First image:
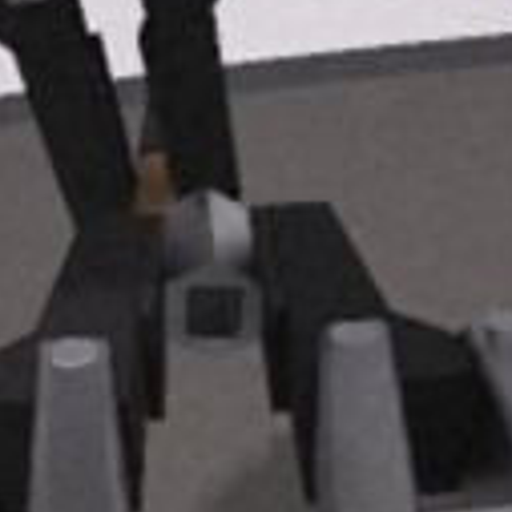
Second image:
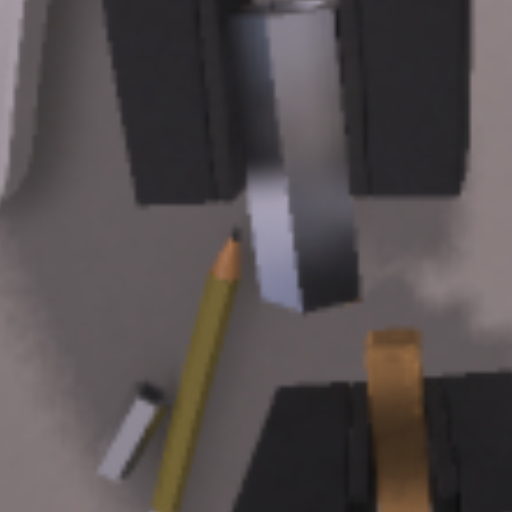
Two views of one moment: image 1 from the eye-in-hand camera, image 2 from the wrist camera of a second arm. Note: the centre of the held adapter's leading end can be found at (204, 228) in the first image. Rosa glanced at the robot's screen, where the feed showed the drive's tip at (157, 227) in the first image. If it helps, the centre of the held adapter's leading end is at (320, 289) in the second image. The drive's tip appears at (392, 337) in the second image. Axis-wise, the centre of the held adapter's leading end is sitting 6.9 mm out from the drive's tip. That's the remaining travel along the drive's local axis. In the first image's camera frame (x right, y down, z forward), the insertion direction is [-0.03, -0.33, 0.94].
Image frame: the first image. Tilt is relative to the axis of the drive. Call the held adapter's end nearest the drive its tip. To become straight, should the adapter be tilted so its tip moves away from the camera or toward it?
It should be tilted so its tip moves toward the camera.

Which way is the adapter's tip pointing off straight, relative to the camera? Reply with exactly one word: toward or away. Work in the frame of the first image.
away

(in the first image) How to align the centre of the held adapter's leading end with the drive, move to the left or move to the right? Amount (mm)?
left, 7.4 mm

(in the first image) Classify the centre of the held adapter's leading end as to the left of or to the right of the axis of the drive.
right

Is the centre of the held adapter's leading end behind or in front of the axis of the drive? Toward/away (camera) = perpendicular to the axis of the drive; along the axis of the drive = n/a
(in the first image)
in front

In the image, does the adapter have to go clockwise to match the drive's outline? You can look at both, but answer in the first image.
No.

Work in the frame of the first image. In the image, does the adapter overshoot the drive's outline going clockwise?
Yes.

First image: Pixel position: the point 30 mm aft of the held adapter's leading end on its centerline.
(213, 305)

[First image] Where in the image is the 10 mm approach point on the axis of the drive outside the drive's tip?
(155, 251)

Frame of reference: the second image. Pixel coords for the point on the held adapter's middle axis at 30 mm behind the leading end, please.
(290, 24)

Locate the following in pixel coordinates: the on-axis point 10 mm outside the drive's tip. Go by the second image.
(387, 255)

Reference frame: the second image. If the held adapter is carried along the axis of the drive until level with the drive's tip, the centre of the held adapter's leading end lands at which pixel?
(325, 345)

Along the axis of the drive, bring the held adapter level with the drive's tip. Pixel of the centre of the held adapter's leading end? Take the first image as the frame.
(203, 213)
